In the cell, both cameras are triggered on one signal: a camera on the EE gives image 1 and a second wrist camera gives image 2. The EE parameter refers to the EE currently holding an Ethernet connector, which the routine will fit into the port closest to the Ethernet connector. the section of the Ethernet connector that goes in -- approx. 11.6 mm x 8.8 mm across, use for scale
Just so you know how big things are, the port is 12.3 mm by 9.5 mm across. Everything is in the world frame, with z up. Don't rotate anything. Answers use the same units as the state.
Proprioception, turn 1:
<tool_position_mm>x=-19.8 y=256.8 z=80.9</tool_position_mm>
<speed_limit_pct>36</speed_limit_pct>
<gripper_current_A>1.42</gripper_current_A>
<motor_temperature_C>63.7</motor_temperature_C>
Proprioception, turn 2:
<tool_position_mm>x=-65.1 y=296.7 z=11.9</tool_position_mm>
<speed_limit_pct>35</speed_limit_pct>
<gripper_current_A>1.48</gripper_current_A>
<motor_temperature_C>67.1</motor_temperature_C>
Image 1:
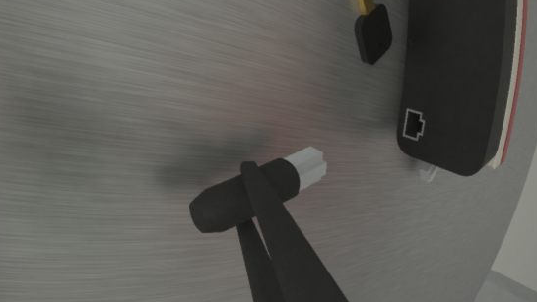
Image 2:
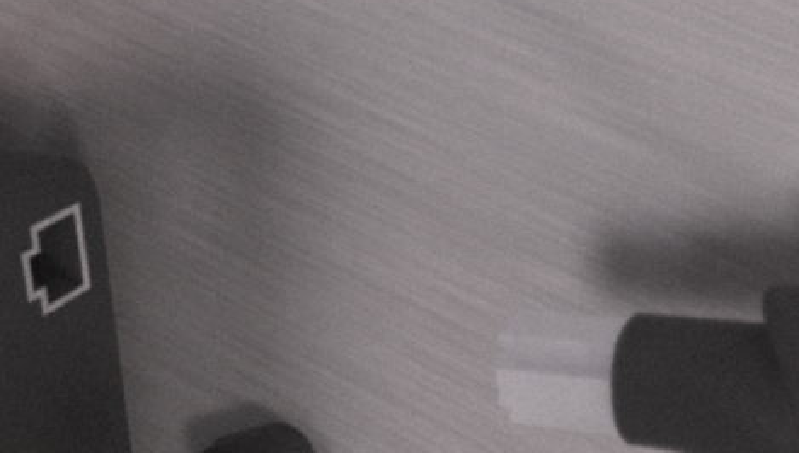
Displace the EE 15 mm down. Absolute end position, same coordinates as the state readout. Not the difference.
x=-65.1 y=296.7 z=-3.1

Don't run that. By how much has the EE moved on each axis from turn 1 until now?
x=-45.3 y=39.9 z=-69.0
